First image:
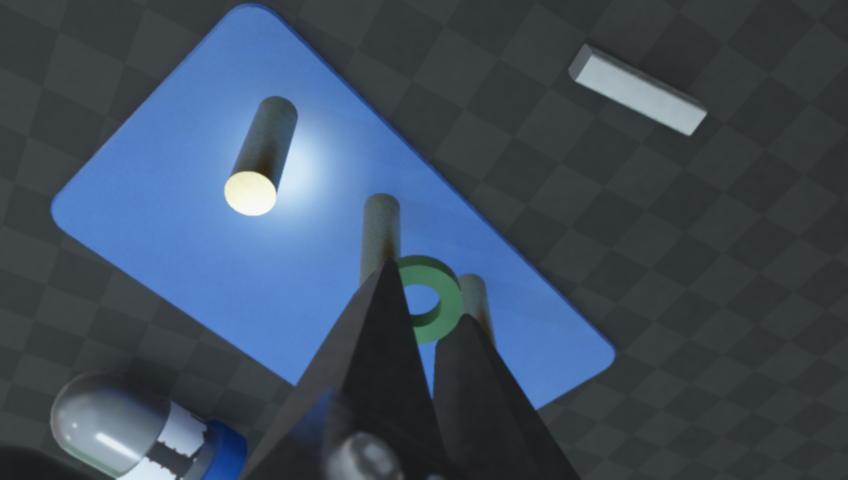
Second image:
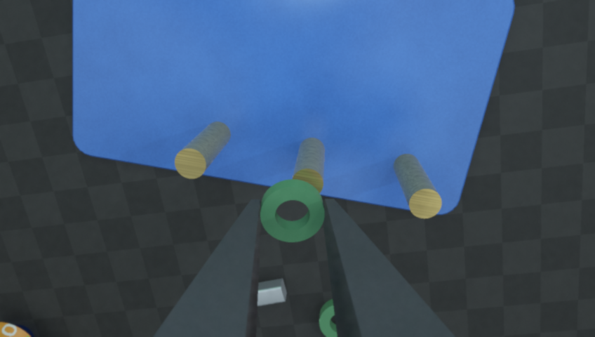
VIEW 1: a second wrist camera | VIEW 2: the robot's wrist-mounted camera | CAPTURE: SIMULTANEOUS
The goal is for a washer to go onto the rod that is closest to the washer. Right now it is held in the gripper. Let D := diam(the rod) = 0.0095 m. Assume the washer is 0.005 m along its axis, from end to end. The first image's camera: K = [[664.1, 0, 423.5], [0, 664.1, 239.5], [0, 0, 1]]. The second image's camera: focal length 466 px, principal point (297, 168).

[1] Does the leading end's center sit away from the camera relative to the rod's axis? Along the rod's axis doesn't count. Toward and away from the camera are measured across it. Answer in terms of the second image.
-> yes
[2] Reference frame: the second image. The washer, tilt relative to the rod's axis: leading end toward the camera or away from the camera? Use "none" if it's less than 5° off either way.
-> toward
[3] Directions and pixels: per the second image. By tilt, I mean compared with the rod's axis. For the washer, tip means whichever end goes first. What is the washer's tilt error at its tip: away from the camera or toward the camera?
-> The tip is off by 6° toward the camera.
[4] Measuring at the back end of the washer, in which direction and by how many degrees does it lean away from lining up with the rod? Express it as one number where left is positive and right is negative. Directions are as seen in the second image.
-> -7°
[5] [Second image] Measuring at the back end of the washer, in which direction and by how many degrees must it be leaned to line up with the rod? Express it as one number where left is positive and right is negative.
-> +7°
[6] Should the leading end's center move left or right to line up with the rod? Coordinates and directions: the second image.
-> right
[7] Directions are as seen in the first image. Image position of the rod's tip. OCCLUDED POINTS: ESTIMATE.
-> (379, 298)
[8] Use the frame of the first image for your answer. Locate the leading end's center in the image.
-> (416, 293)
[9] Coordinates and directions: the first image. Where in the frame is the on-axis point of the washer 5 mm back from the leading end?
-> (417, 306)
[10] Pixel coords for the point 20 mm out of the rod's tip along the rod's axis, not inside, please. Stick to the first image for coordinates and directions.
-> (378, 366)
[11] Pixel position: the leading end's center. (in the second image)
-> (292, 206)
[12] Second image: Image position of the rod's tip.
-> (307, 183)
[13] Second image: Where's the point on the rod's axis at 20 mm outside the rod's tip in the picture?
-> (303, 210)
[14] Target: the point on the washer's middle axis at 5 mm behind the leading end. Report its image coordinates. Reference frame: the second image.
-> (292, 215)
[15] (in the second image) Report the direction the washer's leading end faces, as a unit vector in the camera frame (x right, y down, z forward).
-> [-0.04, -0.43, 0.90]
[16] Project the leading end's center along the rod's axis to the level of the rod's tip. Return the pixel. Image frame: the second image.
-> (292, 204)
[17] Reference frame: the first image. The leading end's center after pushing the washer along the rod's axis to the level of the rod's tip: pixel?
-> (416, 289)
